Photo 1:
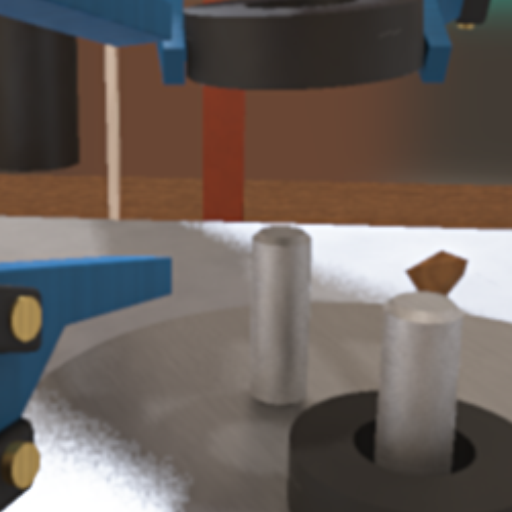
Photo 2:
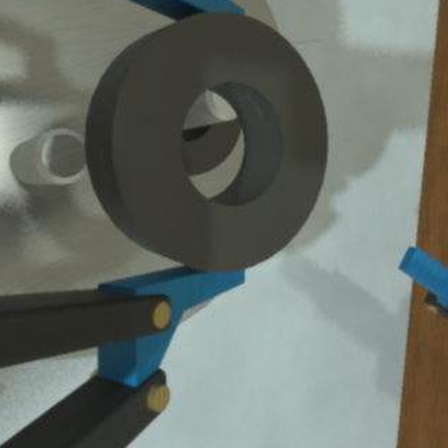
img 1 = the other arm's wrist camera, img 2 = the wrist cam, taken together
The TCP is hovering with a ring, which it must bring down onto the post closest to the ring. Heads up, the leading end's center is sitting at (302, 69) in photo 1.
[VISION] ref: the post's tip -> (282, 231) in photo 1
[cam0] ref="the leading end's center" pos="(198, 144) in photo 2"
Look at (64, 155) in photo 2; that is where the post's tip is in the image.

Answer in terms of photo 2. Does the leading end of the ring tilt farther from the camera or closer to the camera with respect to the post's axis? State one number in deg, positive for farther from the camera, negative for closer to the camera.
-2.2
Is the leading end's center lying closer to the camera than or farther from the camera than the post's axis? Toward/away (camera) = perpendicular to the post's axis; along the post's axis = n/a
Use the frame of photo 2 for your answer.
farther
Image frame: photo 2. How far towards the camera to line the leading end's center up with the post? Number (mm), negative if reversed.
20.2
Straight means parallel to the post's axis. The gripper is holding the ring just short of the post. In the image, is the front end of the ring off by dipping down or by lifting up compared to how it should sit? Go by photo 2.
up
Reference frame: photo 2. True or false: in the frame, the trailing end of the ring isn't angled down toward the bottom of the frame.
False
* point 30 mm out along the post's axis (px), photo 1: (285, 122)
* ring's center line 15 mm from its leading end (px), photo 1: (301, 5)
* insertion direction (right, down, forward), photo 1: [0.01, 0.97, 0.26]
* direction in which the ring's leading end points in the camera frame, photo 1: [0.07, 0.95, 0.31]
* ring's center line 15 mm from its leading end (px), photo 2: (234, 144)
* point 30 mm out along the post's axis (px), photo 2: (94, 149)
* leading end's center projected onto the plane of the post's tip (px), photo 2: (131, 154)
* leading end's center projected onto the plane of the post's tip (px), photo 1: (296, 253)
